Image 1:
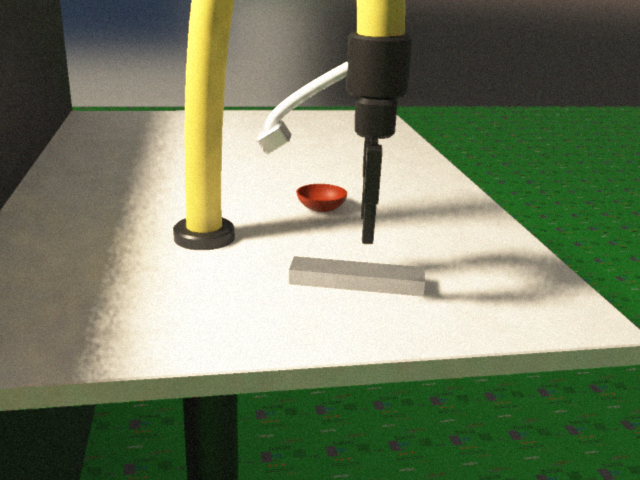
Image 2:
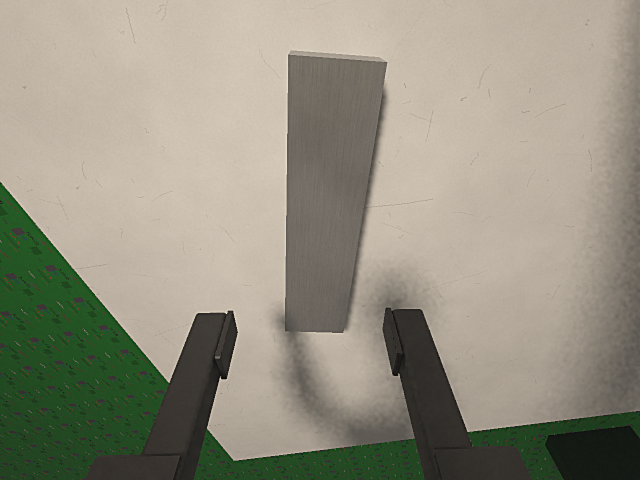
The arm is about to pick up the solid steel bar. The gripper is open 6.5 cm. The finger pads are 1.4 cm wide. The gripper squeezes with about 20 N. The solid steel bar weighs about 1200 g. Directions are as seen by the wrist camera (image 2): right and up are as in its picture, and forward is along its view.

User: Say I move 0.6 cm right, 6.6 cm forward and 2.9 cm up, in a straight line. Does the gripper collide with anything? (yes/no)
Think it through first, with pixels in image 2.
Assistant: Path of the gripper's tip: (309, 319) to (322, 249)
Height above the table: 8.1 cm to 1.1 cm
Nothing is in the way.
Answer: no

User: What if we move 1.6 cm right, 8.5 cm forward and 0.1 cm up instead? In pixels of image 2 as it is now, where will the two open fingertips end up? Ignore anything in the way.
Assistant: (289, 289) and (382, 288)

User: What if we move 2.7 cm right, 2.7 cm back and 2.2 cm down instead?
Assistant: (291, 400) and (471, 396)
